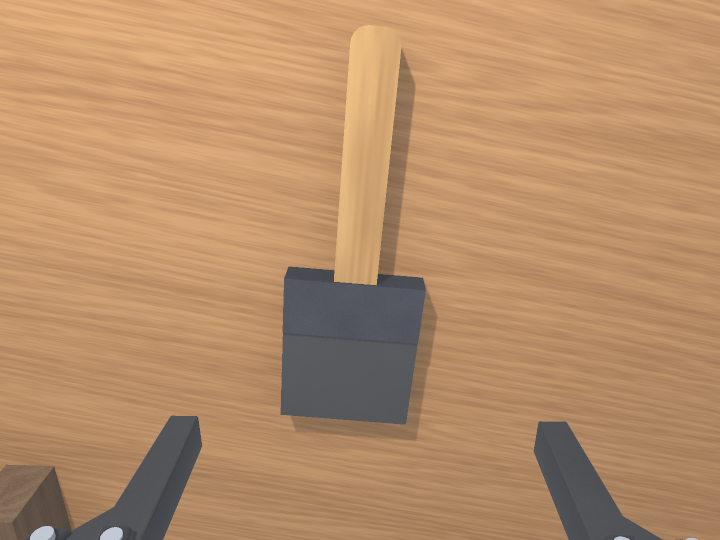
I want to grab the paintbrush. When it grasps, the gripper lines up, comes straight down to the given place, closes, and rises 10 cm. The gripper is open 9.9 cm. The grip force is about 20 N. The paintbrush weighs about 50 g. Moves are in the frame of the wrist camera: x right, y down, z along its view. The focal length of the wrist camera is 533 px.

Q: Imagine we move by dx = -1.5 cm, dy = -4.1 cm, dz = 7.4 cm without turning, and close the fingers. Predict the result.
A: It's held firmly, and lifts cleanly.

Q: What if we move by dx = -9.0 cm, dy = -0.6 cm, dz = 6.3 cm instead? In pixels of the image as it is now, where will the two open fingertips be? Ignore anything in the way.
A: [29, 370] and [267, 373]

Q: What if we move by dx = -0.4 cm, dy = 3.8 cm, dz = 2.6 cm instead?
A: [211, 518] and [498, 524]

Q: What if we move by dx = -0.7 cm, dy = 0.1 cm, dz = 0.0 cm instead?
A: [175, 434] and [510, 439]

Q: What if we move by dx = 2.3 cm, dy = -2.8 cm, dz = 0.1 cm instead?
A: [278, 337] and [614, 341]
